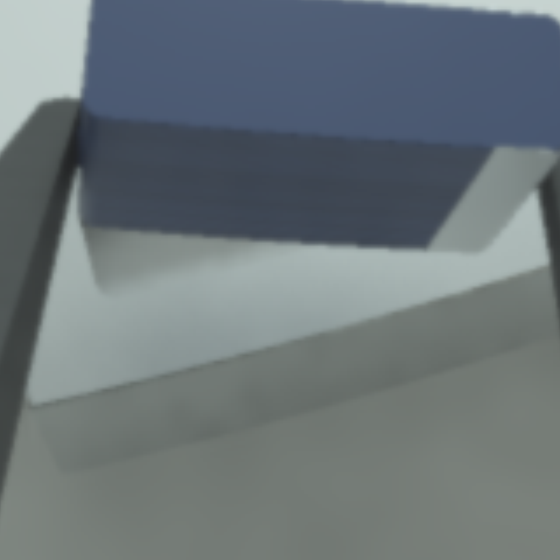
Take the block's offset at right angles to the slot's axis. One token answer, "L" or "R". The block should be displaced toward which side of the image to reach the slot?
L
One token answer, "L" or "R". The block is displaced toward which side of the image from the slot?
R
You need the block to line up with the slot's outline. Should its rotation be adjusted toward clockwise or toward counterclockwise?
It should be adjusted toward counterclockwise.
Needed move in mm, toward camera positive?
-8.3 mm
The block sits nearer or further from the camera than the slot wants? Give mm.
Nearer, 8.3 mm.
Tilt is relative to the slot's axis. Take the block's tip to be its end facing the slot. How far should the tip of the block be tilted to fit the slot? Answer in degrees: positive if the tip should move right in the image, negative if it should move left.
+5.5°
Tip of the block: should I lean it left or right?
Right.
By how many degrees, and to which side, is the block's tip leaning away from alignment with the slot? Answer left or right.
5.5 degrees, left
